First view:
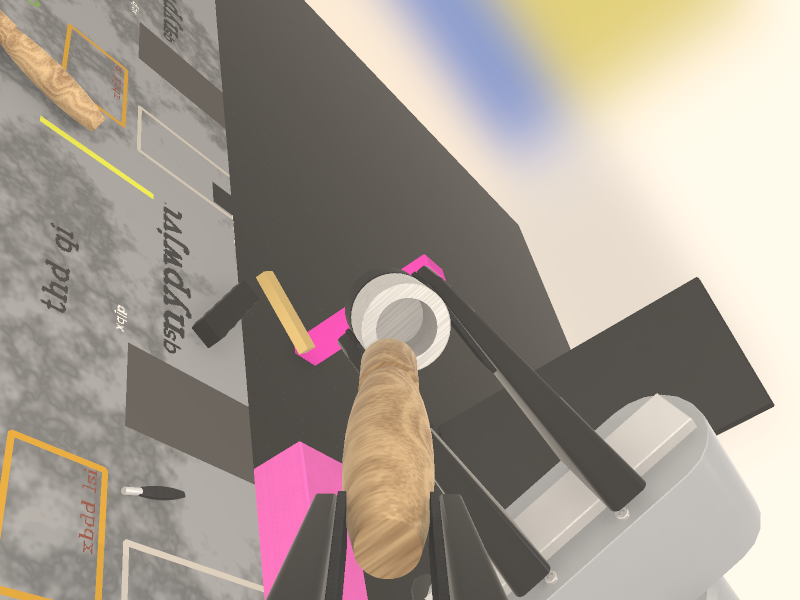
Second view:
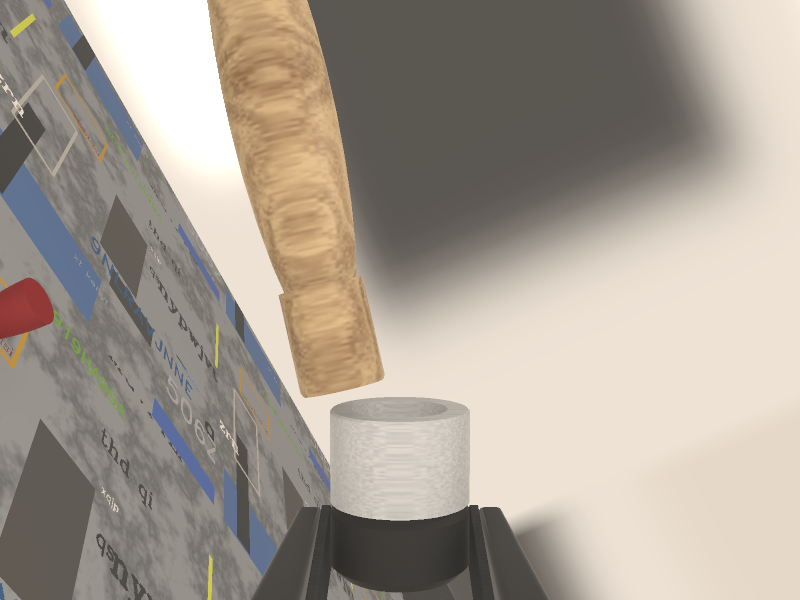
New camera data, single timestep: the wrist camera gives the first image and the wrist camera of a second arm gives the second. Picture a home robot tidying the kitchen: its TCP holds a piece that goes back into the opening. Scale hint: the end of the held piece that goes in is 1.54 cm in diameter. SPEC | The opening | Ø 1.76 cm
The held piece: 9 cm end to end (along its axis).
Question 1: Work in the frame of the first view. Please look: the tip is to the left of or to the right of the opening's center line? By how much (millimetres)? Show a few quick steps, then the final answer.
Tip at [389, 363], opening at [406, 328]
Gap along the axis ≈ 4.2 mm
Pushed straight in, it lands at [385, 359]
Its miss has a component of 21.3 px to the left
Scale that way ≈ 3.51 px/mm
Offset = 21.3 / 3.51 = 6.1 mm
Final answer: 6.1 mm left

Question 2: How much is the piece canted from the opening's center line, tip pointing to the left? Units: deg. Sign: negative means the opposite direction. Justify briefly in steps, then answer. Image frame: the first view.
Tip at [389, 363]
50 mm back along its center line: [388, 446]
If it were straight, that would be at [438, 426]
The difference has a component of 48.6 px to the left
At about 4.47 px/mm, that's 48.6 / 4.47 = 10.9 mm
Its tail end leans asin(10.9 / 50) = 13° that way, so its tip points to the right
Final answer: -13

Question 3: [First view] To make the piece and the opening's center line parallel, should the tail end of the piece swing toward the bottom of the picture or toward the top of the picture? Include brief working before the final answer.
Tip at [389, 363]
50 mm back along its center line: [388, 446]
If it were straight, that would be at [438, 426]
The difference has a component of 17.8 px toward the bottom of the picture
At about 4.34 px/mm, that's 17.8 / 4.34 = 4.1 mm
Its tail end leans asin(4.1 / 50) = 5° that way, so its tip points toward the top of the picture
Final answer: Up

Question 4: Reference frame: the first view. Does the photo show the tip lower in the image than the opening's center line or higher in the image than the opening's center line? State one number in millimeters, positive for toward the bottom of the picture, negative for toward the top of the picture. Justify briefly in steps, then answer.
Tip at [389, 363], opening at [406, 328]
Gap along the axis ≈ 4.2 mm
Pushed straight in, it lands at [385, 359]
Its miss has a component of 29.7 px toward the bottom of the picture
Scale that way ≈ 3.48 px/mm
Offset = 29.7 / 3.48 = 8.5 mm
Final answer: 8.5
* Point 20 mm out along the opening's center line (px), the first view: [425, 347]
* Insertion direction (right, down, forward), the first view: [-0.23, -0.20, 0.95]
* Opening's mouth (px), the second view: [400, 408]
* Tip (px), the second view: [343, 387]
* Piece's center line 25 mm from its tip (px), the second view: [313, 251]
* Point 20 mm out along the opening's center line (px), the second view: [400, 299]
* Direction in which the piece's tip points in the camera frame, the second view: [0.22, 0.98, -0.02]
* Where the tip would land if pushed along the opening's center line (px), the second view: [343, 411]
